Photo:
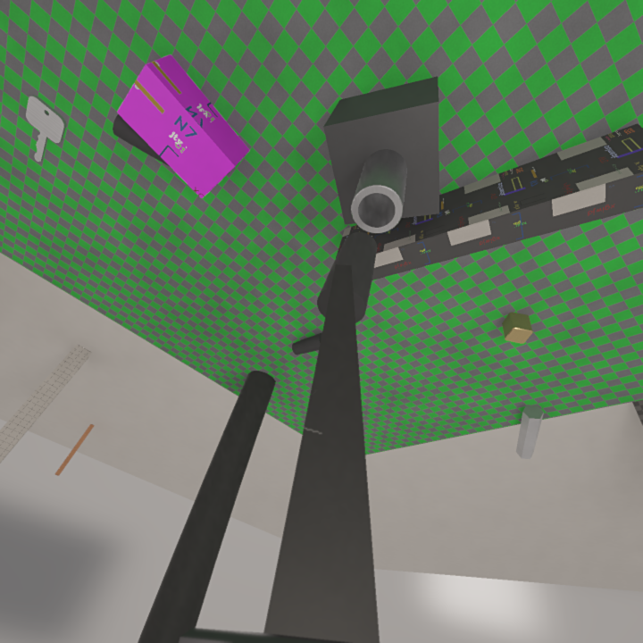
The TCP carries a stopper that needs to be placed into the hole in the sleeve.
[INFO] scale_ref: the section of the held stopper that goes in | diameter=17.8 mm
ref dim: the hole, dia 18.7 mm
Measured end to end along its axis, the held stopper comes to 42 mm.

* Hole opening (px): (376, 210)
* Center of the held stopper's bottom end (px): (360, 247)
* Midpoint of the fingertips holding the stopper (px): (341, 290)
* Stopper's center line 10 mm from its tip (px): (356, 259)
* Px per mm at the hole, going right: 2.0
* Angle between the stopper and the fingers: 10 degrees
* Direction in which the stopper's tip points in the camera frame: [0.25, -0.70, 0.67]
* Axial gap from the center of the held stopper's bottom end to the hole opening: 27.8 mm
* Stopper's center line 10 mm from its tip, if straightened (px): (357, 260)
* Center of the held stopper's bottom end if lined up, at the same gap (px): (369, 241)
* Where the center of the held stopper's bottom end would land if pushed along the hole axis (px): (367, 216)

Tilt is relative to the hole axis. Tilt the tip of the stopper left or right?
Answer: Left

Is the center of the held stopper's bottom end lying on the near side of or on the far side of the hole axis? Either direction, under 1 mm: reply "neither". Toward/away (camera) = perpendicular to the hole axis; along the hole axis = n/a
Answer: Far side

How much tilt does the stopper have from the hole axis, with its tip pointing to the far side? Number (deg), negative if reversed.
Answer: +2

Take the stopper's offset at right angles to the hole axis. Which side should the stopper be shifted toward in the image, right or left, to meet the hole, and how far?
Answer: Right, 3.7 mm

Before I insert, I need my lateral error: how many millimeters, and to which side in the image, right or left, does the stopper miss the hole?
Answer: 3.7 mm, left
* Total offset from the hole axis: 5.4 mm
